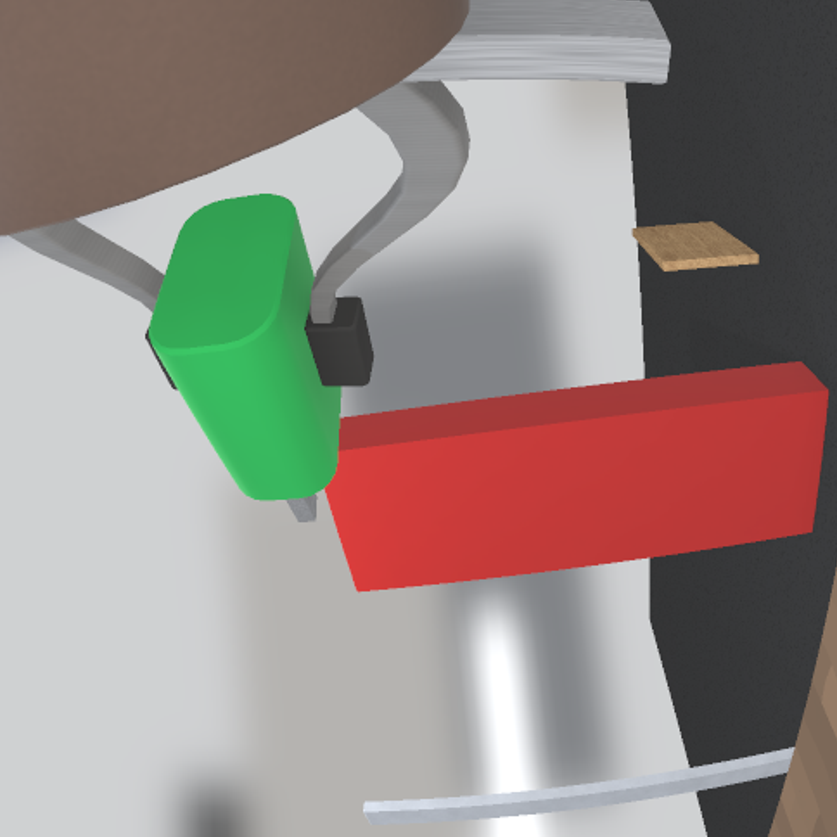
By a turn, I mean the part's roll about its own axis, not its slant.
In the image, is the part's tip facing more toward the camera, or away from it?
Away
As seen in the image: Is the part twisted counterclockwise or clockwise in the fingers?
Counterclockwise
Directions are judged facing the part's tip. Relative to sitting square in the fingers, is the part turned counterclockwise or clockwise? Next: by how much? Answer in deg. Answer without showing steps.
Clockwise, 5.6°
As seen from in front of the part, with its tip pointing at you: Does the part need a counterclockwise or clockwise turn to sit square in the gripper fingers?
Counterclockwise
